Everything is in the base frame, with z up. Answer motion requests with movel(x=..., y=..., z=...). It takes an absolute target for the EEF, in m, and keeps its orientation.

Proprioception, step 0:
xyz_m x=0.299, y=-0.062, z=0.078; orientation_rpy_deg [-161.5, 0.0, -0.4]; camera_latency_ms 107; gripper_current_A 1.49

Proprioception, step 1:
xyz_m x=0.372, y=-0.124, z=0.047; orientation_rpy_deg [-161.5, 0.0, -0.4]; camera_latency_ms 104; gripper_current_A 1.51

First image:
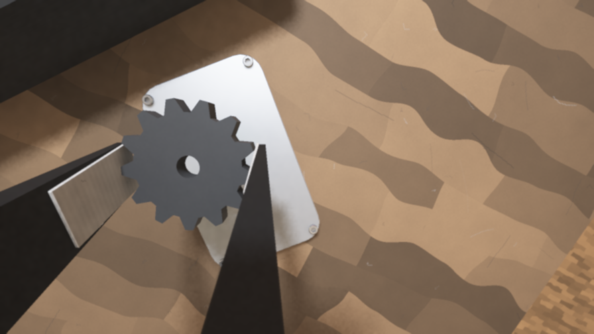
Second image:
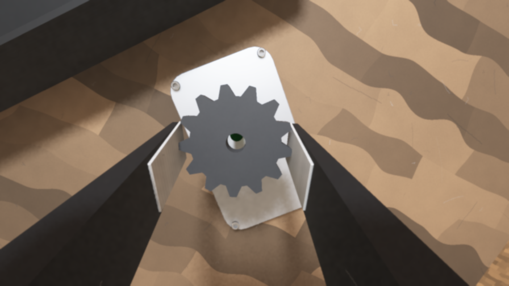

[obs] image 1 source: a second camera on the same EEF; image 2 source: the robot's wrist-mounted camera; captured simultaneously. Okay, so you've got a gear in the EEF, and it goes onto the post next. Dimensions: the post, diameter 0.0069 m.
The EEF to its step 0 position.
movel(x=0.299, y=-0.062, z=0.078)

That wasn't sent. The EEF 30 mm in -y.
movel(x=0.372, y=-0.154, z=0.047)

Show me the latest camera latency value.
104 ms
